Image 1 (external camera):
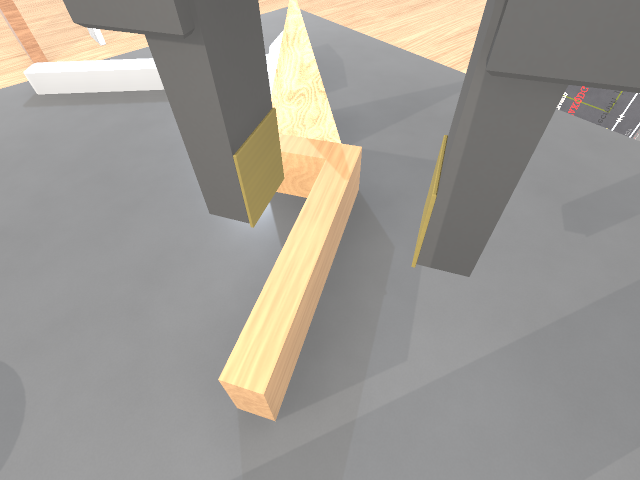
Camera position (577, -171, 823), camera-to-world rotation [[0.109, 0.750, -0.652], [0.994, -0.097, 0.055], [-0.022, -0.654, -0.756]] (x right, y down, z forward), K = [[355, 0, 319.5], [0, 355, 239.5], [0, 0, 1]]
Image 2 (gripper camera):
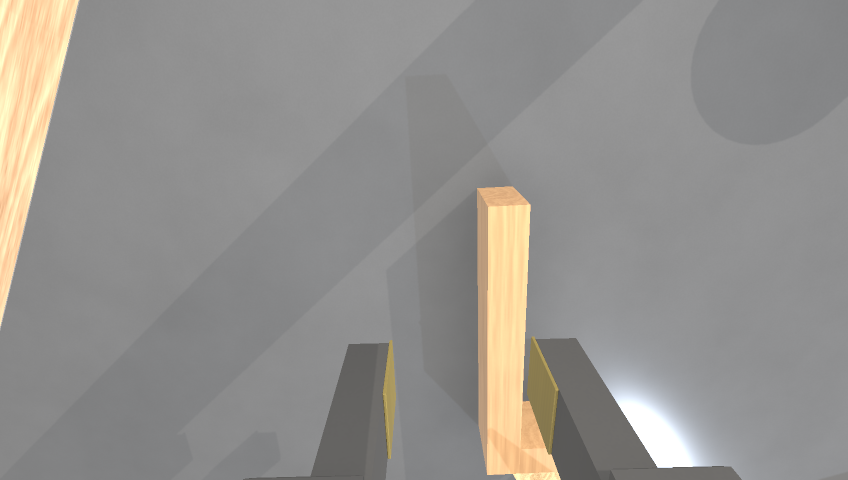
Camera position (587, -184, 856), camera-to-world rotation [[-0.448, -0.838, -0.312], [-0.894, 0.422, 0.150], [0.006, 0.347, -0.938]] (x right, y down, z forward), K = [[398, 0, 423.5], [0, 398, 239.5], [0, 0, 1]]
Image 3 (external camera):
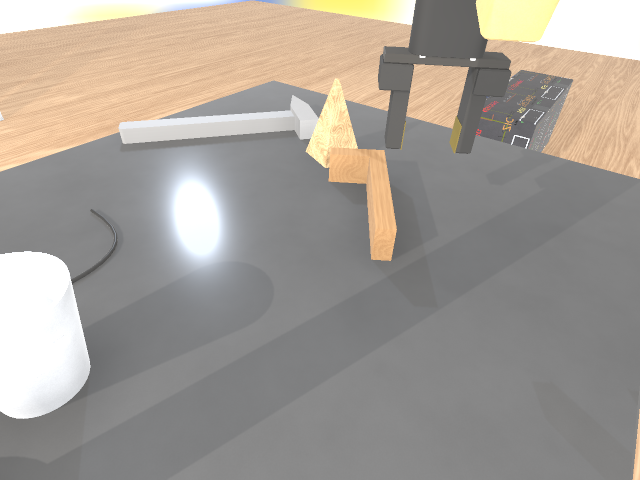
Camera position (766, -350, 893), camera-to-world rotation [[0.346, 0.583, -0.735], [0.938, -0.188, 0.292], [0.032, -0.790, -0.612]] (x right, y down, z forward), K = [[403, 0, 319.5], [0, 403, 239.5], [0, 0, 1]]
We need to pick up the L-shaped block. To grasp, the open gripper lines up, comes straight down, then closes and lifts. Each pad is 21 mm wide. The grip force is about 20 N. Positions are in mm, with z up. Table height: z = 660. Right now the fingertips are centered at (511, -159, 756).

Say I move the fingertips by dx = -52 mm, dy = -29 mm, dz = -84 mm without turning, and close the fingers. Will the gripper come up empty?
Yes

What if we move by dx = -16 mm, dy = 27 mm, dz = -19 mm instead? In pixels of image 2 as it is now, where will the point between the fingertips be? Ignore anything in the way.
(409, 393)

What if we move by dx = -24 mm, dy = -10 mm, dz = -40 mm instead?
(497, 339)
